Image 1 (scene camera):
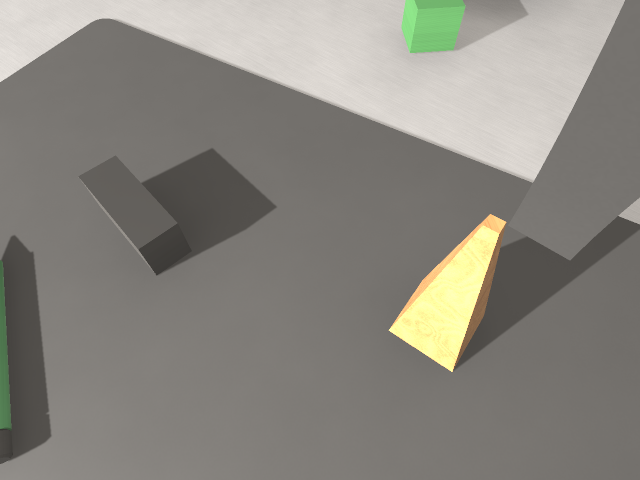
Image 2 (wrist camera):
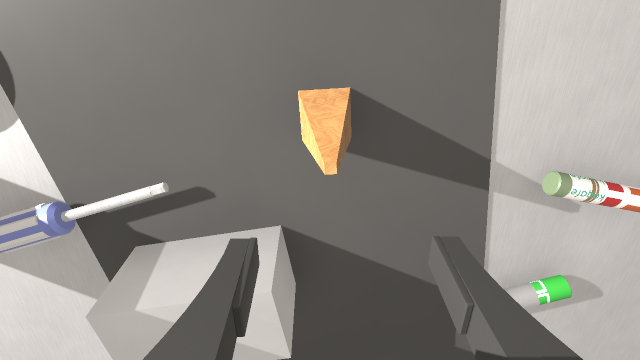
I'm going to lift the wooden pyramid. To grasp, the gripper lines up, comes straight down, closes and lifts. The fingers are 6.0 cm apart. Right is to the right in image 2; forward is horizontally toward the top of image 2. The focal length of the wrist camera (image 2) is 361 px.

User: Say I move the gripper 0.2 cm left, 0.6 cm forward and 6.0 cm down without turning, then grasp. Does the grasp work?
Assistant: Yes.

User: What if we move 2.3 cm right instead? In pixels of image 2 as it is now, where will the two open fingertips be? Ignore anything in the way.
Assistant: (325, 250) and (495, 248)

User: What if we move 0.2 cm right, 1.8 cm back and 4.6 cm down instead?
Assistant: (278, 221) and (401, 220)

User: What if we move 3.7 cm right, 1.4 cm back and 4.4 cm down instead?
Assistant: (350, 216) and (475, 215)

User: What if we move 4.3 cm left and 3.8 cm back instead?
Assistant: (155, 328) and (307, 326)
